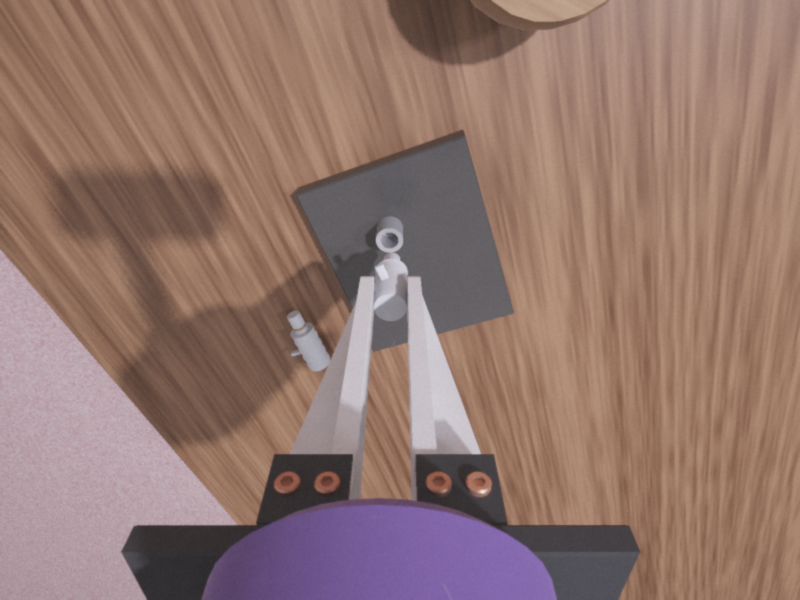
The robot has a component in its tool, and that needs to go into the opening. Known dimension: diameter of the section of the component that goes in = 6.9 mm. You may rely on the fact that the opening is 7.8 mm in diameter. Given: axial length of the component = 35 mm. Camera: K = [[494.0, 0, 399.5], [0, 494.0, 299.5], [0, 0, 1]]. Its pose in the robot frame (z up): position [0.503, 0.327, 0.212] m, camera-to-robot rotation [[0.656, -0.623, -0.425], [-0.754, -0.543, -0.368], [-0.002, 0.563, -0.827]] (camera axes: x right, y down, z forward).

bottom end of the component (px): [391, 259]
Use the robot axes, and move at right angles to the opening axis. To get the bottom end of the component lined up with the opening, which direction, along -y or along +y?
+y
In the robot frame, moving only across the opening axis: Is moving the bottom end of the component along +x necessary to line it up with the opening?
yes
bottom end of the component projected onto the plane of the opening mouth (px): [392, 248]
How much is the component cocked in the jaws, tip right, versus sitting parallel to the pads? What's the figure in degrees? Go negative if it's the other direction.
0
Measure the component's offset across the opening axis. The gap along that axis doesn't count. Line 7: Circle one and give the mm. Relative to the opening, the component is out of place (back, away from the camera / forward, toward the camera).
Back, away from the camera, 4 mm
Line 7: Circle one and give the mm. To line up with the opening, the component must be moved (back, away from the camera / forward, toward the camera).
Forward, toward the camera, 4 mm
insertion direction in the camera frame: [0.00, -0.56, 0.83]
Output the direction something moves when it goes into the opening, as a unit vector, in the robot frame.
[0.00, 0.00, -1.00]
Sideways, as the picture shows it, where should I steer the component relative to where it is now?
Further left
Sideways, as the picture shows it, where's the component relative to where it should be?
Too far right
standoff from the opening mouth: 9 mm
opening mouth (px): [389, 240]
